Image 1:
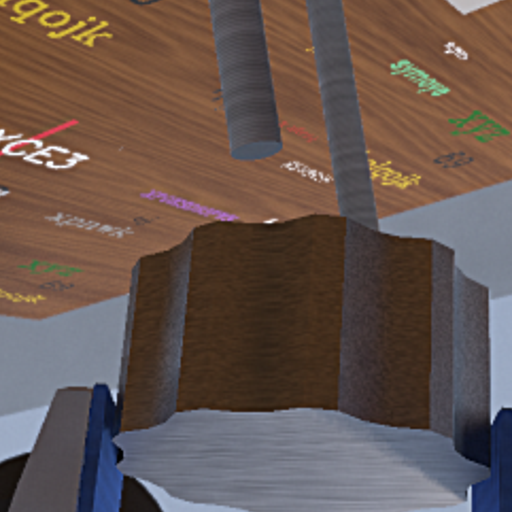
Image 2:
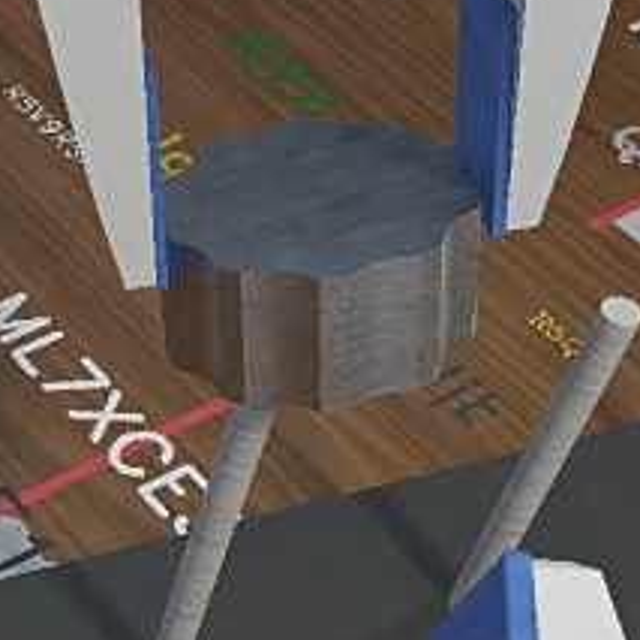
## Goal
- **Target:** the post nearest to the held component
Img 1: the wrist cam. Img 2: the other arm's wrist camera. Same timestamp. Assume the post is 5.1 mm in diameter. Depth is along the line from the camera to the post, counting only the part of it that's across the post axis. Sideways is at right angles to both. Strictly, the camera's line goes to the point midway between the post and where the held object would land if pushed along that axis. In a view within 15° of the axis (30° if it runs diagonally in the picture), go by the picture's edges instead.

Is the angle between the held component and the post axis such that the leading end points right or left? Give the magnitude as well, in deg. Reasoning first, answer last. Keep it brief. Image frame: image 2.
Leading end at (314, 323)
10 mm back along its center line: (313, 249)
If it were straight, that would be at (336, 260)
The difference has a component of 25.8 px left
At about 9.27 px/mm, that's 25.8 / 9.27 = 2.8 mm
Its rear end leans asin(2.8 / 10) = 16° that way, so its leading end points right
Answer: right, 16 deg

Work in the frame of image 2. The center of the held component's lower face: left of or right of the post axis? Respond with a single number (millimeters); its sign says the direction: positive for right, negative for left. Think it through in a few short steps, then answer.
Leading end at (314, 323), post at (258, 395)
Gap along the axis ≈ 15.2 mm
Pushed straight on, it lands at (282, 410)
Its miss has a component of 27.9 px right
Scale that way ≈ 8.47 px/mm
Offset = 27.9 / 8.47 = 3.3 mm
Answer: +3.3

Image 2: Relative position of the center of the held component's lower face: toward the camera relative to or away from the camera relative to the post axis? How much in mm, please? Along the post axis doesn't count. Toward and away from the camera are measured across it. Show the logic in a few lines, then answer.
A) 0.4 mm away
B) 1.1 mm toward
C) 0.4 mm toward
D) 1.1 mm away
Image 2: leading end at (314, 323), post at (258, 395)
Image 1: leading end at (304, 302), post at (256, 150)
Let g be the gap along the axis, d the offset away from image 2's camera, and s the offset to the right in image 2
s ≈ 3.3 mm
In image 2 it looks 9.8 mm out along the axis: 0.7 g + 0.71 d - 0.01 s = 9.8
In image 1 it looks 15.1 mm out along the axis: 0.94 g - 0.29 d + 0.15 s = 15.1
Solving: g = 15.2 mm, d = -1.1 mm
Answer: B

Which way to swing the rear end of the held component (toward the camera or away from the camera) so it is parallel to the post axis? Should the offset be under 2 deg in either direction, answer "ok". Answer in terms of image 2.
toward

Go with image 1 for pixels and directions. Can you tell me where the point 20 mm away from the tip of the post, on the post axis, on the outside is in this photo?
(286, 350)

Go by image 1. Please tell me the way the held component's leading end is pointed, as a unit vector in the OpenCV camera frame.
[0.10, -0.93, 0.36]

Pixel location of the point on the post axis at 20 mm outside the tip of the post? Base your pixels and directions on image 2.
(298, 278)

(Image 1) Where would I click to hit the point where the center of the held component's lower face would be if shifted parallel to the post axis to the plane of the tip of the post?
(282, 155)
